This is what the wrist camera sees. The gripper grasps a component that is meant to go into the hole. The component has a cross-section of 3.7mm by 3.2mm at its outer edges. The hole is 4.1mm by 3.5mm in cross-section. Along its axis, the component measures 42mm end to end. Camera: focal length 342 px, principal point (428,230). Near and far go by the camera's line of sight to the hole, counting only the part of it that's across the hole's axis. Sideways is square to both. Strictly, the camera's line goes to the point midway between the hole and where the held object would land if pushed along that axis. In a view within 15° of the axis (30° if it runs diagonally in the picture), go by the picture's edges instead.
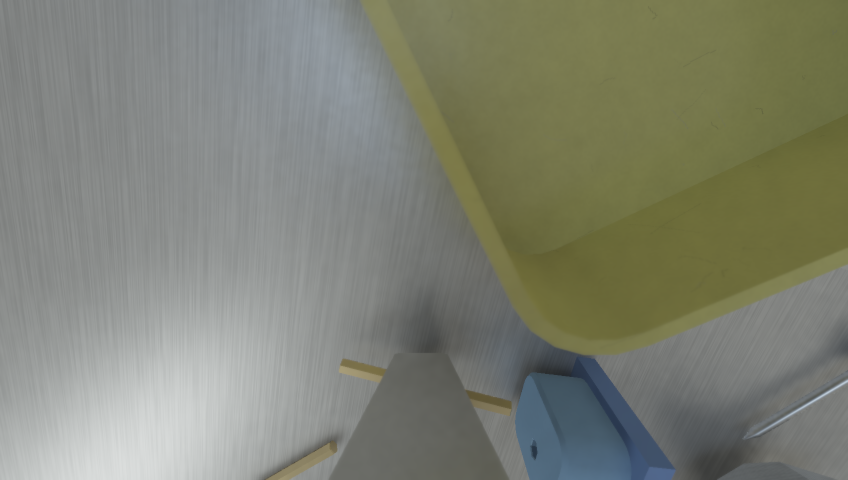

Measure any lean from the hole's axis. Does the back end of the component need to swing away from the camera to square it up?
No

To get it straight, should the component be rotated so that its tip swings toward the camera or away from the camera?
Away from the camera

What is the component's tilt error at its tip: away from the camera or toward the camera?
The tip is off by 2° toward the camera.

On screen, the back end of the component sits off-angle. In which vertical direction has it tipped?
Up

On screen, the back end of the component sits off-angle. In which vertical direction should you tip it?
Down

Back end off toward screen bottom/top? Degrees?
Toward screen top, 7°

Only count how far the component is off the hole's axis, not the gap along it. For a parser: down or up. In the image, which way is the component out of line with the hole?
up

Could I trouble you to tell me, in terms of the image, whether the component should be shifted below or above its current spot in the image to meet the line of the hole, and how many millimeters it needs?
Below, 7.9 mm
